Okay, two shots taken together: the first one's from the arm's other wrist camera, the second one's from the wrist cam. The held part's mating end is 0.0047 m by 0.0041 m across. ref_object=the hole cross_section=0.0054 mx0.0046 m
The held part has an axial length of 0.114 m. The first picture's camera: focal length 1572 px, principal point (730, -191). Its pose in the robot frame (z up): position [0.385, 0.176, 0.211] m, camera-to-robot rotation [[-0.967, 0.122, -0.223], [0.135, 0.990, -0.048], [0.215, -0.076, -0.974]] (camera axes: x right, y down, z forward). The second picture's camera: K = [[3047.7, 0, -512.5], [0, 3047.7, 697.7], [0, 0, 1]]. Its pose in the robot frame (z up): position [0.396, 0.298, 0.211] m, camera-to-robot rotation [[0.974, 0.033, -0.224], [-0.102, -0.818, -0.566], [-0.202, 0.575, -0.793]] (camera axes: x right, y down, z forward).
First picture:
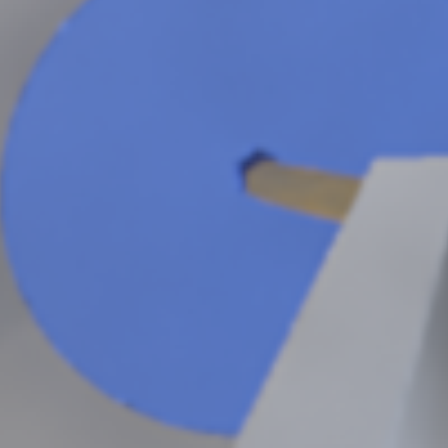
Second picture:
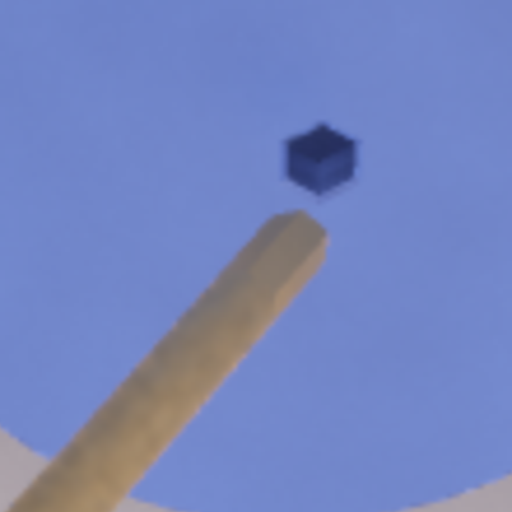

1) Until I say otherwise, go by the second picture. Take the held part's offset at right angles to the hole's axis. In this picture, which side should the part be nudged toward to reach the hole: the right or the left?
It should be nudged toward the right.
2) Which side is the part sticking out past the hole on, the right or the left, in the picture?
left
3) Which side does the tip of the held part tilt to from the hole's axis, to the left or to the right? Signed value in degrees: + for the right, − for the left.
22
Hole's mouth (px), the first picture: (257, 172)
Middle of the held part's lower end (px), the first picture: (264, 180)
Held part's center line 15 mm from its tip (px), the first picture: (308, 190)
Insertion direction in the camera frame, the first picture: [-0.22, 0.08, 0.97]
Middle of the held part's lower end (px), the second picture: (298, 238)
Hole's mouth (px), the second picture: (320, 163)
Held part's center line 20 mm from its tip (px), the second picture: (178, 375)
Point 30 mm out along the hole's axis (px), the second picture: (327, 374)
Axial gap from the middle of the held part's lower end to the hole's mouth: 10.7 mm
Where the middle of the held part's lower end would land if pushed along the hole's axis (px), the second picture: (297, 168)
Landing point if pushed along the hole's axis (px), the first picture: (270, 167)
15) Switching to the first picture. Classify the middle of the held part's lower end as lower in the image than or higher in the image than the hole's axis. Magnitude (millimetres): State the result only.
Higher, 0.6 mm
